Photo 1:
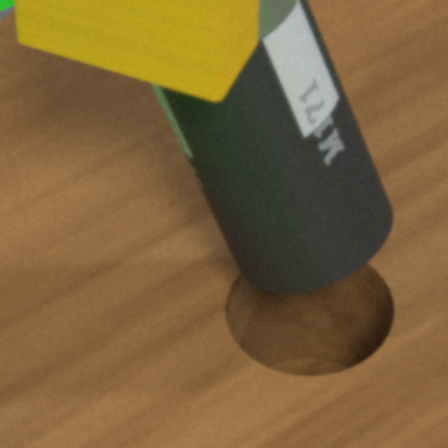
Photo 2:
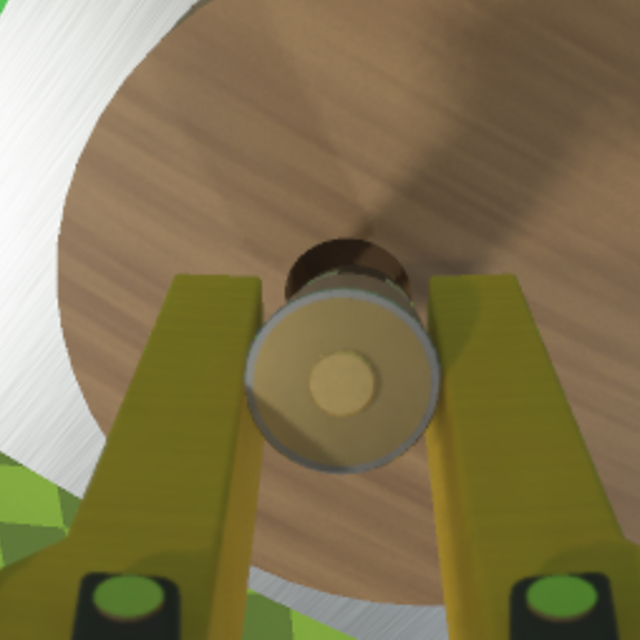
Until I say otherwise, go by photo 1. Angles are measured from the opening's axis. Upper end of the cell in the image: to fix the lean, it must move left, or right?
right
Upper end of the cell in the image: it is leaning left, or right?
left
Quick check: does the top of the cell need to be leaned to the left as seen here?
No.
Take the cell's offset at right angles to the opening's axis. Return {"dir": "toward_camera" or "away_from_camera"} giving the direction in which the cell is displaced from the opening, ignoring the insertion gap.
{"dir": "away_from_camera"}
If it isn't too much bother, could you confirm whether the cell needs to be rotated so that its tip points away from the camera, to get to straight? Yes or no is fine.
Yes
